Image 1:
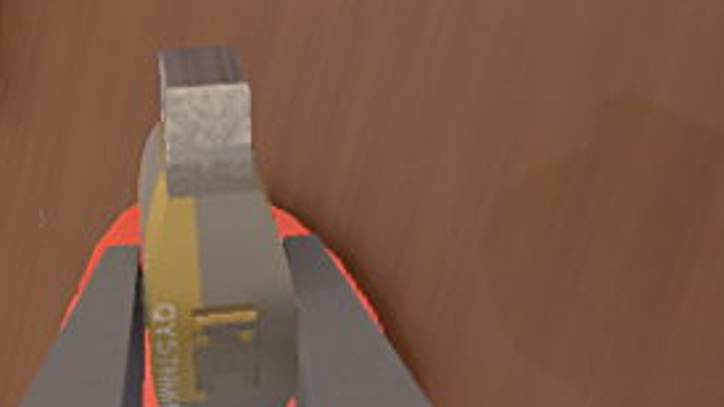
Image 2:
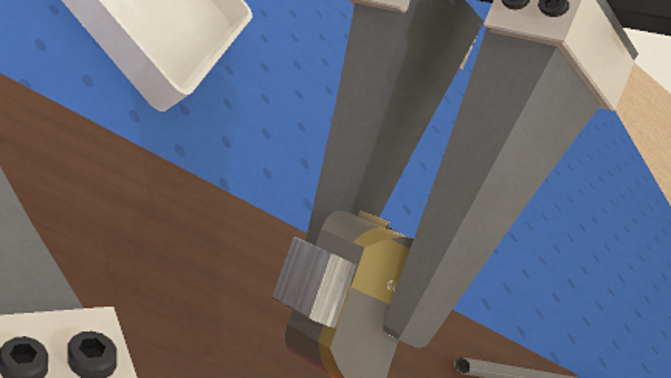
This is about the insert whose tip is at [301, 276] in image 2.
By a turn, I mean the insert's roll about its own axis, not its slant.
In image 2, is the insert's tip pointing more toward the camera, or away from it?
toward
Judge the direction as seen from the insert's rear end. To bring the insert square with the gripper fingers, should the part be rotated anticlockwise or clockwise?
anticlockwise
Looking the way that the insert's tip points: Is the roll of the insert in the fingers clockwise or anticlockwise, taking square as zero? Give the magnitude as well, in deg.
clockwise, 4 degrees
